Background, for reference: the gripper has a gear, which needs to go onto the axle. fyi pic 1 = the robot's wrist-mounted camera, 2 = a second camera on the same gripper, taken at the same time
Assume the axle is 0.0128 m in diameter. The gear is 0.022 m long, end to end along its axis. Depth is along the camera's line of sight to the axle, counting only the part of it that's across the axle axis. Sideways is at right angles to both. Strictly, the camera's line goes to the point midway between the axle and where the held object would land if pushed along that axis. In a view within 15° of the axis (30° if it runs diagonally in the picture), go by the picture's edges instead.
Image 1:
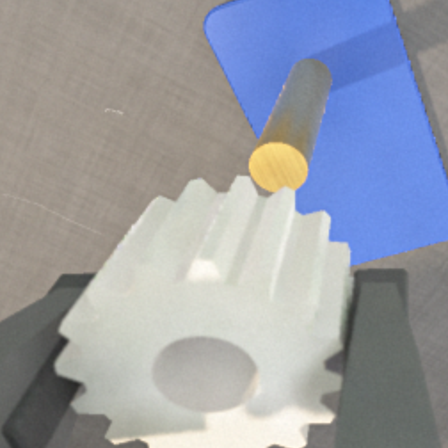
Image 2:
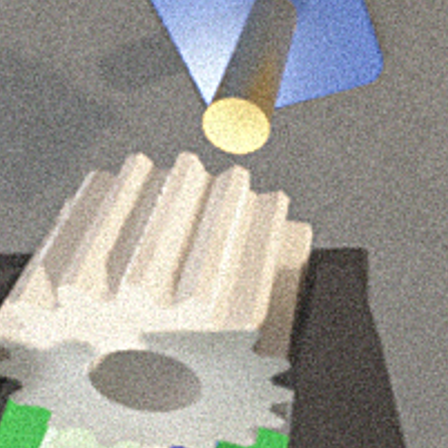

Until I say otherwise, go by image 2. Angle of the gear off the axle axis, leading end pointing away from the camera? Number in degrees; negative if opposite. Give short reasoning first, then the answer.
If it were straight, the gear would be seen about 46° from end-on
It's seen about 50° from end-on
Its rear end leans 50 - 46 = 4° further from the camera, so its leading end points nearer to the camera
Answer: -4
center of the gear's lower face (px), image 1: (242, 274)
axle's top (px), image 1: (278, 168)
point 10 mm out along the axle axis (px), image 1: (270, 192)
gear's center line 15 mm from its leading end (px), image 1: (219, 337)
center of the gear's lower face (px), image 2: (192, 247)
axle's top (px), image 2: (236, 126)
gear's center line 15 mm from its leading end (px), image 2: (163, 332)
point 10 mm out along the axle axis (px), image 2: (226, 155)
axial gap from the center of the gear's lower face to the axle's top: 34.8 mm
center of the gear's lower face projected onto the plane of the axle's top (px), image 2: (235, 124)
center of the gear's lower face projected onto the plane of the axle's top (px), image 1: (278, 170)
